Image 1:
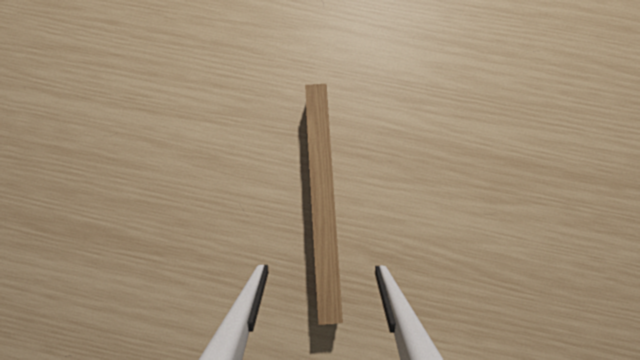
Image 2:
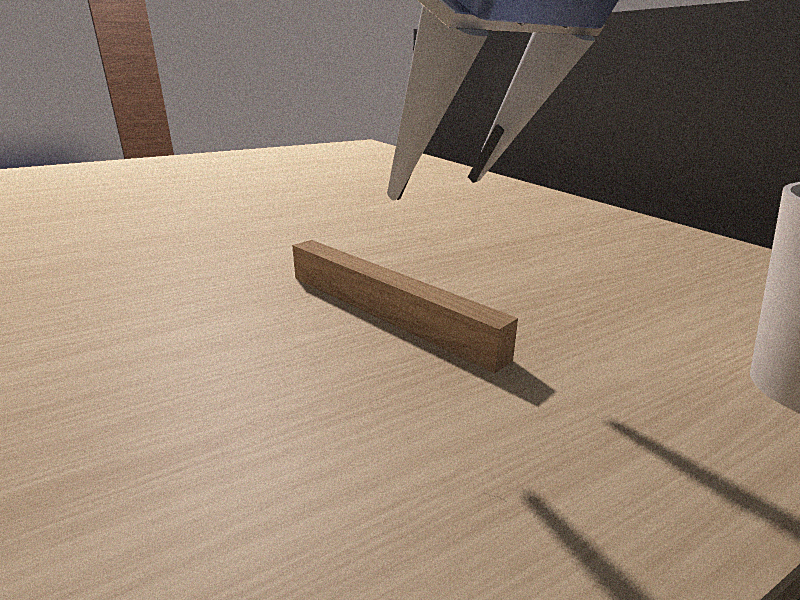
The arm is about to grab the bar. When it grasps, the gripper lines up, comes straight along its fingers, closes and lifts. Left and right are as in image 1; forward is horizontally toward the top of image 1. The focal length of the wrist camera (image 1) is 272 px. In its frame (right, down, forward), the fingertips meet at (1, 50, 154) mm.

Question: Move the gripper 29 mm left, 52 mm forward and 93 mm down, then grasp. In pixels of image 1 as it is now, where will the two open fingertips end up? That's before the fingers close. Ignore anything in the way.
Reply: (257, 192) and (322, 192)

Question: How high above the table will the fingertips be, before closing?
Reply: 7 mm

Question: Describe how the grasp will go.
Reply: A finger hits the bar on the way in.

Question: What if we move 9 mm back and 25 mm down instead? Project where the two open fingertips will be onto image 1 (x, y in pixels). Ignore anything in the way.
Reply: (275, 276) and (367, 276)

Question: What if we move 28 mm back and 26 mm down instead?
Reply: (275, 305) and (368, 305)

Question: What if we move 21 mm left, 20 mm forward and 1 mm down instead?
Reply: (233, 232) and (337, 233)

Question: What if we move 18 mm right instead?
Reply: (301, 268) and (407, 269)

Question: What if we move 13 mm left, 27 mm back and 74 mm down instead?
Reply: (269, 286) and (342, 286)

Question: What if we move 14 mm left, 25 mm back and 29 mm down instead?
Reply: (254, 299) and (345, 299)

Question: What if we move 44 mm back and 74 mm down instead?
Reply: (284, 307) and (358, 307)

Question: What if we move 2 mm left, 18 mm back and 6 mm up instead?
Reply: (261, 304) and (373, 305)
